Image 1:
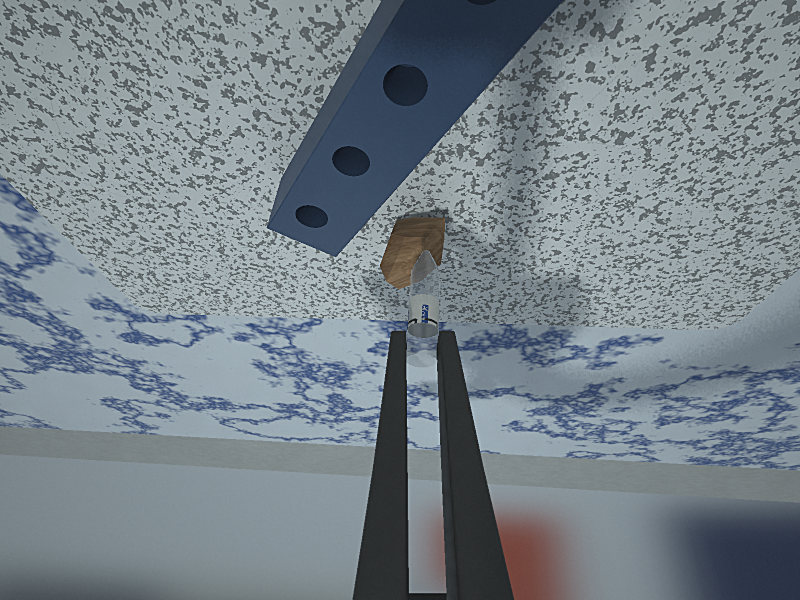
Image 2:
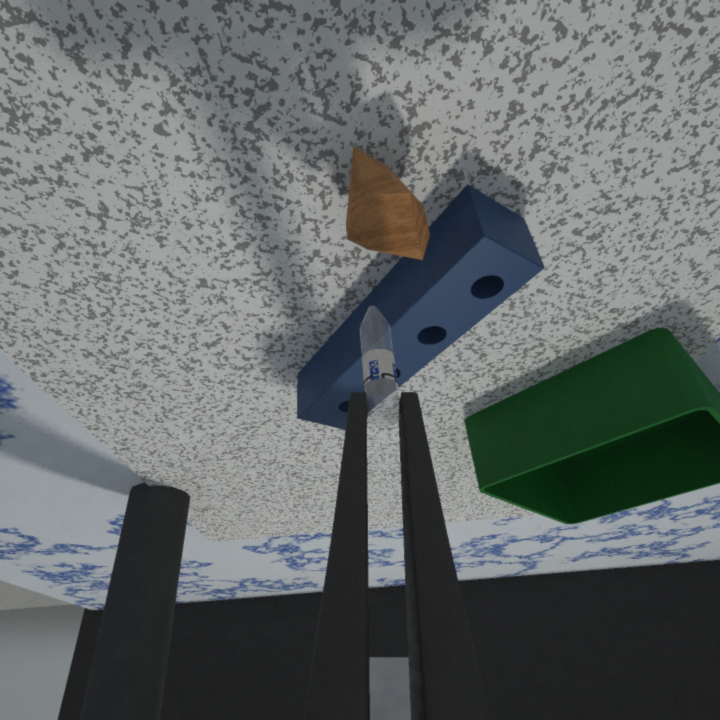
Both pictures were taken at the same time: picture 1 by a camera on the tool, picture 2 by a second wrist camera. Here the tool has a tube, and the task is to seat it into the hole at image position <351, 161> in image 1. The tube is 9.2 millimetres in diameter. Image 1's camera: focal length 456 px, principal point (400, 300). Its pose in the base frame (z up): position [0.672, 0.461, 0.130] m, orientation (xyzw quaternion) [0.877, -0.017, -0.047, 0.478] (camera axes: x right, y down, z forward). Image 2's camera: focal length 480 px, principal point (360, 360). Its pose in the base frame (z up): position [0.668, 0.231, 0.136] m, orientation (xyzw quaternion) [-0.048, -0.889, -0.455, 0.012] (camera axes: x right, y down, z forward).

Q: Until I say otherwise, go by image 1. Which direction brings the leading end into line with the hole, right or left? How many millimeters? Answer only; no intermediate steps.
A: left, 26.0 mm

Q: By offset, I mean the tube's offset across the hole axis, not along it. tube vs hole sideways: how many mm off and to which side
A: 26.0 mm, right

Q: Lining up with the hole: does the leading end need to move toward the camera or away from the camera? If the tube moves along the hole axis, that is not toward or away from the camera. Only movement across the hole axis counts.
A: toward

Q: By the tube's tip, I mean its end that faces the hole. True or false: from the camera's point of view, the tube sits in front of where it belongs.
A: False
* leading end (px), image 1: (426, 252)
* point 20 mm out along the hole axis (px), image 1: (341, 212)
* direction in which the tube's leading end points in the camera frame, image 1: [0.07, -0.84, 0.54]
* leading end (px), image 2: (372, 307)
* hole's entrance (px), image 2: (431, 335)
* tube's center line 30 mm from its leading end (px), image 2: (381, 388)
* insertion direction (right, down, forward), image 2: [-0.07, -0.81, 0.59]
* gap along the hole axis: 9.8 mm
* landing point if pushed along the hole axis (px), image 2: (370, 285)
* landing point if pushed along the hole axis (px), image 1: (427, 229)
